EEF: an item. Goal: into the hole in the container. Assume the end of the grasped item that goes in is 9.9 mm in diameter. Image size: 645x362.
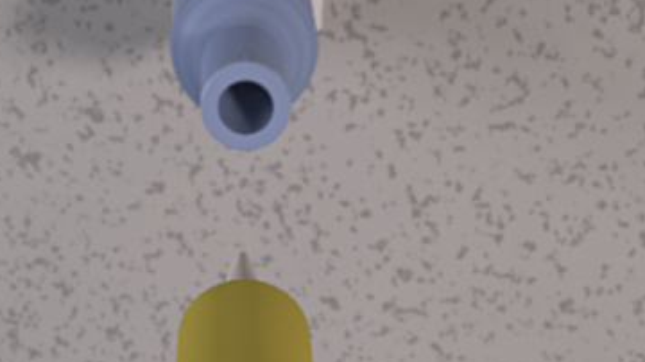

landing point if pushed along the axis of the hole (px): (239, 83)
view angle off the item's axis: 24 degrees
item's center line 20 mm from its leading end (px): (243, 319)
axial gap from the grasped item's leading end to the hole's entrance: 81.7 mm
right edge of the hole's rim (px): (274, 107)
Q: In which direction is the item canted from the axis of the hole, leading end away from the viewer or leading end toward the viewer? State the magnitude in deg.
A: 0 degrees
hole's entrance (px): (245, 107)
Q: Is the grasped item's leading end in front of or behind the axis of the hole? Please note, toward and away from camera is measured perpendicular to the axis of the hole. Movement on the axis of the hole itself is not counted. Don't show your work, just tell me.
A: in front
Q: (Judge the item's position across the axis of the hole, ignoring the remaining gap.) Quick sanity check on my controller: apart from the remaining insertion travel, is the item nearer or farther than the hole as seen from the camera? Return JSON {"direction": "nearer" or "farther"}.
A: {"direction": "nearer"}
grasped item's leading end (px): (242, 258)
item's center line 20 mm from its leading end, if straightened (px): (243, 319)
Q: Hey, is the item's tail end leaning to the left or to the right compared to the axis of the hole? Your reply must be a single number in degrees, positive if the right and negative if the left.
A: 0
